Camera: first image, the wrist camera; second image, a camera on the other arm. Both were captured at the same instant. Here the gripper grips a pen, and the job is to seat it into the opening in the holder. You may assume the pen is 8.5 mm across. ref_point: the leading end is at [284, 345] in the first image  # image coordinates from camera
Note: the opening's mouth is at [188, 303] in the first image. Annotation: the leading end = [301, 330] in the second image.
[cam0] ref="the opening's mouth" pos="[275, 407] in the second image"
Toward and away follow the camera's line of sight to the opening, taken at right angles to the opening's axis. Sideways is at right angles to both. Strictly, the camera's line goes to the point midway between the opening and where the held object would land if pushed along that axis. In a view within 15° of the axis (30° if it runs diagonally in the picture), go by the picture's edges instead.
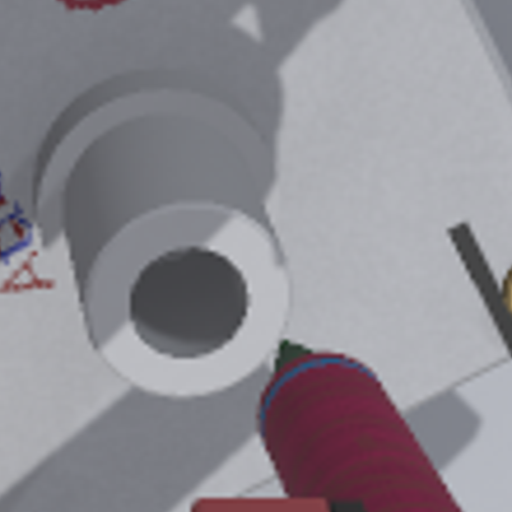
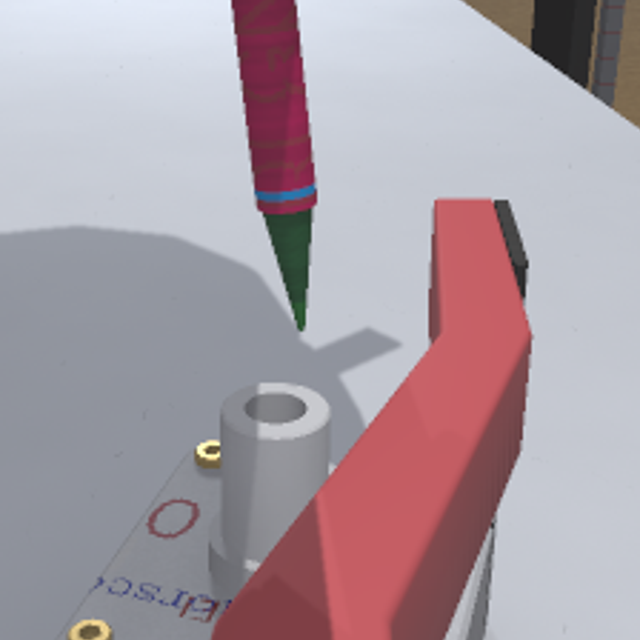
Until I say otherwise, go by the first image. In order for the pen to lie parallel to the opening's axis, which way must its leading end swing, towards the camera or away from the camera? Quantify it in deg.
Towards, 9 deg

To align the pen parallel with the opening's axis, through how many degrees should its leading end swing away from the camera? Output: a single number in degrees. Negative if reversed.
-9
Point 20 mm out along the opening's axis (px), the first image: [223, 413]
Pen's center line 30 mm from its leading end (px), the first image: [348, 464]
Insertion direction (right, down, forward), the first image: [0.00, -0.47, 0.88]
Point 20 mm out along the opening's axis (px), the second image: [276, 279]
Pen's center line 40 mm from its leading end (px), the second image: [269, 51]
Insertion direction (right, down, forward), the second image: [-0.02, 0.92, 0.38]
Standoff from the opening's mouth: 10.1 mm
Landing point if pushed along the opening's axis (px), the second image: [300, 392]
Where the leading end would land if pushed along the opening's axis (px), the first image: [265, 293]

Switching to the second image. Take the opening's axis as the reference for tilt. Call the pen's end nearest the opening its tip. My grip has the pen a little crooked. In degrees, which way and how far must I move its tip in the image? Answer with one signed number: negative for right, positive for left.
7°

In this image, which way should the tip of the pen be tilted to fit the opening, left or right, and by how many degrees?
Left, 7 degrees
